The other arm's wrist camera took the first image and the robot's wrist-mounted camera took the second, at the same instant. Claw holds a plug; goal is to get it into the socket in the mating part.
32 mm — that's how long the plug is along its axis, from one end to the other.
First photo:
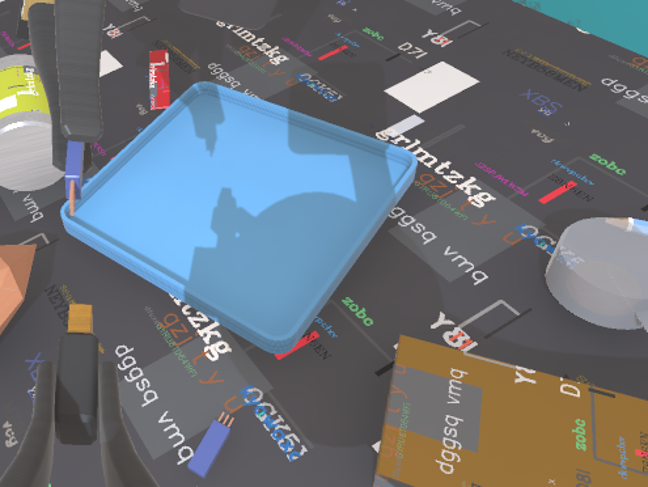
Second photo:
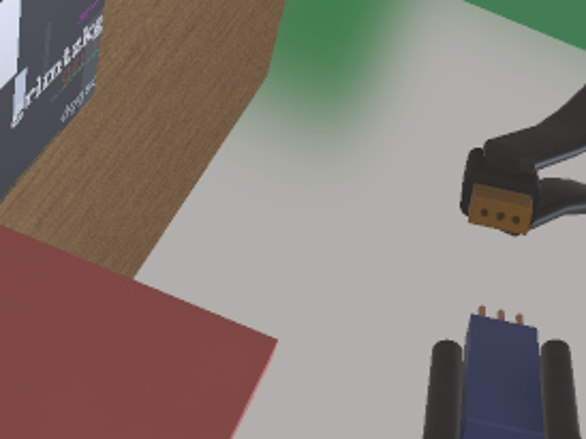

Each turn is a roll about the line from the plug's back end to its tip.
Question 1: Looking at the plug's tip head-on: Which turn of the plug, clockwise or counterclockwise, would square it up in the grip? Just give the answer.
clockwise
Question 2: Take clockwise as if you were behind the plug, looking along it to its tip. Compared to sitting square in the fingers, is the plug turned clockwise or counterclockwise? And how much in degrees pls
13 deg clockwise
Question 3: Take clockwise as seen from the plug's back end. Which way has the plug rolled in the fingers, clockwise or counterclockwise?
clockwise
